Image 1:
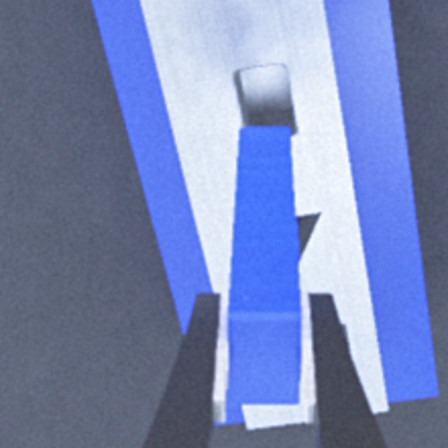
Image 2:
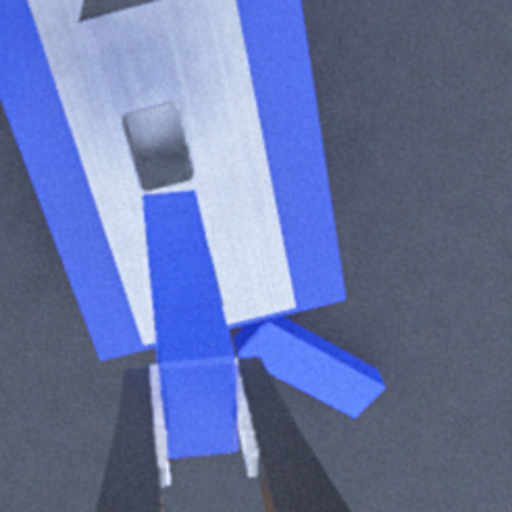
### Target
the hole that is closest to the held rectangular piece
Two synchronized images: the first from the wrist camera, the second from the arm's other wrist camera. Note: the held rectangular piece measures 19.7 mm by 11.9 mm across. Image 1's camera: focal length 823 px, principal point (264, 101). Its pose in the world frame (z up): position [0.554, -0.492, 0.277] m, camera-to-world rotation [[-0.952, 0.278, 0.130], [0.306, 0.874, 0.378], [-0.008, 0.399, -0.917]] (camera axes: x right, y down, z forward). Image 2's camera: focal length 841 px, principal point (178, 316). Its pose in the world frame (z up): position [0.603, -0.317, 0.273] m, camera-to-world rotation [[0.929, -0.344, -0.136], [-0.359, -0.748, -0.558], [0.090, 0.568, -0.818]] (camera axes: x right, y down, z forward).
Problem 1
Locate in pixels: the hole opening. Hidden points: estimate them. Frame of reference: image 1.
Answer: (265, 105)
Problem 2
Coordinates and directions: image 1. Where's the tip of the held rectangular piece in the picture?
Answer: (264, 163)
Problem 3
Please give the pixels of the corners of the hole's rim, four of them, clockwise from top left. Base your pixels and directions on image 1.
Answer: (231, 72), (284, 63), (298, 137), (247, 145)
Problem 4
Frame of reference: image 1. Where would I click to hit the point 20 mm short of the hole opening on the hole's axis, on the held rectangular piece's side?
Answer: (265, 137)
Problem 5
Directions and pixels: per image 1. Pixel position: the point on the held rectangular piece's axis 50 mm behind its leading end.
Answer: (264, 305)
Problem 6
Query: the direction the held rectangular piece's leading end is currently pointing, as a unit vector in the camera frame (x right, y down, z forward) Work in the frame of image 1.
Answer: [0.00, -0.44, 0.90]
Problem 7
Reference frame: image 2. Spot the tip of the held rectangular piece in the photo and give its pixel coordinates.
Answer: (171, 230)
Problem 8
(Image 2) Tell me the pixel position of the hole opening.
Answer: (158, 149)
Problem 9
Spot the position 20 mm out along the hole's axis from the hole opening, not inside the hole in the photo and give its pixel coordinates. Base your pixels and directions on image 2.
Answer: (164, 183)
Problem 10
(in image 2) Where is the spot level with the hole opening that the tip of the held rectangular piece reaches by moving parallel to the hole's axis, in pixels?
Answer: (159, 158)
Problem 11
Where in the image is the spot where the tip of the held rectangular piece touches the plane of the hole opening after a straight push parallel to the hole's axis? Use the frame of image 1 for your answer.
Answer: (265, 97)
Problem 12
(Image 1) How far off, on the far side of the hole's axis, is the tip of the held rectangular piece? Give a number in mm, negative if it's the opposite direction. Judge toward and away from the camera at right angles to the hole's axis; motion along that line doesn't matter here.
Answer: -2.5
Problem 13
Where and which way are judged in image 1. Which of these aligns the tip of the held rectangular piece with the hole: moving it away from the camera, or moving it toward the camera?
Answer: away
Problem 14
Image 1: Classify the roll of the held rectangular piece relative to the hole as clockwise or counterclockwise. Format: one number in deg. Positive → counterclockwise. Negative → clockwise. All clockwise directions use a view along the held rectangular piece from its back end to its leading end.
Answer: -10
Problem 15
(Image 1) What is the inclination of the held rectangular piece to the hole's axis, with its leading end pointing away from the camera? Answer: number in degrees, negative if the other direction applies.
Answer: -2
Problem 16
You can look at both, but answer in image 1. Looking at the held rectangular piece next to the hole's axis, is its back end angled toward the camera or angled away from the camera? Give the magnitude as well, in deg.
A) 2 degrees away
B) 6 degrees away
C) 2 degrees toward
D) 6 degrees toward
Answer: A
